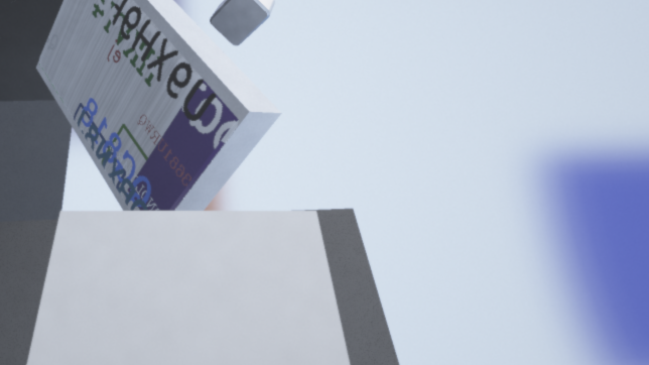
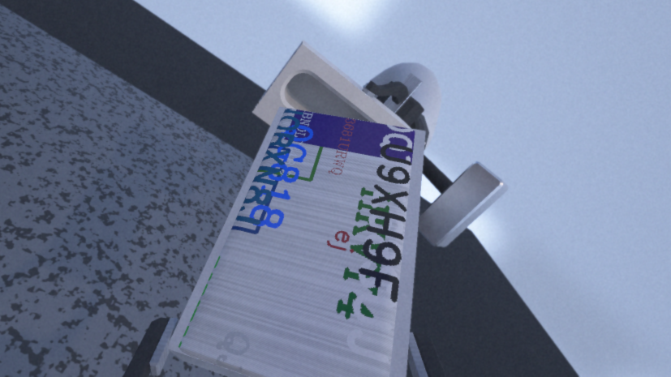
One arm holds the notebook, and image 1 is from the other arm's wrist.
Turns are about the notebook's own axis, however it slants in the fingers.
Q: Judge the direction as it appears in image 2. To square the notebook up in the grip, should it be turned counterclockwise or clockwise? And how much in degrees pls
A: 4° clockwise
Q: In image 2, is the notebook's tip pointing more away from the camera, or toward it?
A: away
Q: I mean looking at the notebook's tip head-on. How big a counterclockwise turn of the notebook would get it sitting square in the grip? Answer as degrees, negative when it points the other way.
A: 4
